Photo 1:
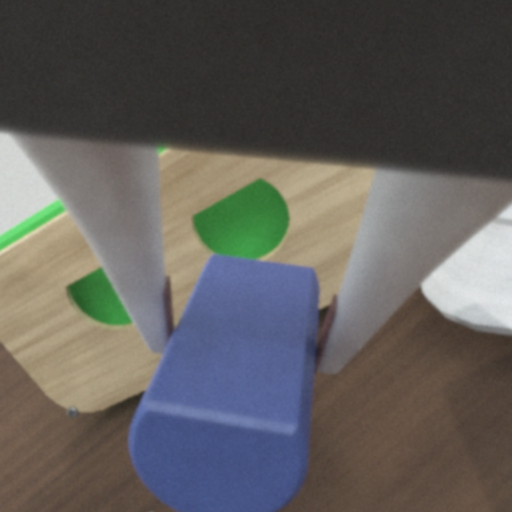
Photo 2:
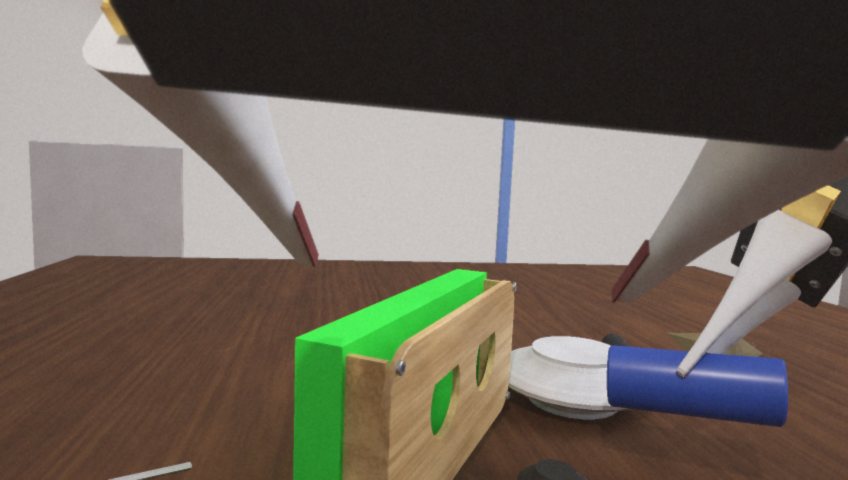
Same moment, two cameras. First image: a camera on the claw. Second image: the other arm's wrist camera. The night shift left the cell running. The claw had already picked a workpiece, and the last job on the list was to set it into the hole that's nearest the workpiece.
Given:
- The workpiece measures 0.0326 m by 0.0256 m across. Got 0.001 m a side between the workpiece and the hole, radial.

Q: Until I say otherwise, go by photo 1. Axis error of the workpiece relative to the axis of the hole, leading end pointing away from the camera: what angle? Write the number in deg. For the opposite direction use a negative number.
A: 3

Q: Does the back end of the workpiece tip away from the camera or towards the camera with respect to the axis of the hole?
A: Towards

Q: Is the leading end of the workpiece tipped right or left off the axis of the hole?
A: Right

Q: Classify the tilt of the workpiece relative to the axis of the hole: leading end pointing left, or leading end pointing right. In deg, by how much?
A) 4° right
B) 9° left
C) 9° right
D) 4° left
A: A

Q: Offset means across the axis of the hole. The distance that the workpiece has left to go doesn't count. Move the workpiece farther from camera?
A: Yes

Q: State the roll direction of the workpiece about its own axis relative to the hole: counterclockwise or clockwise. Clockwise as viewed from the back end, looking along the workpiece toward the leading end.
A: Clockwise

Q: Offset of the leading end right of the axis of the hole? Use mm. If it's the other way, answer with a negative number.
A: 8.4
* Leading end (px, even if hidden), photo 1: (259, 290)
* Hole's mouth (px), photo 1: (240, 221)
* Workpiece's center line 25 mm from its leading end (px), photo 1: (247, 333)
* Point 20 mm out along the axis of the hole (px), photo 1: (236, 244)
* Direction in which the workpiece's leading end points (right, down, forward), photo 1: [0.19, -0.44, 0.88]
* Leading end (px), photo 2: (610, 372)
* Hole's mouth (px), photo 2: (486, 357)
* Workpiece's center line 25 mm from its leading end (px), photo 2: (664, 377)
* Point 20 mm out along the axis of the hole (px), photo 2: (523, 363)
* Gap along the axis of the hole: 61.1 mm
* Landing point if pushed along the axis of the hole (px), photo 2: (491, 352)
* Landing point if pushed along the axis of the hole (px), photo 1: (266, 207)
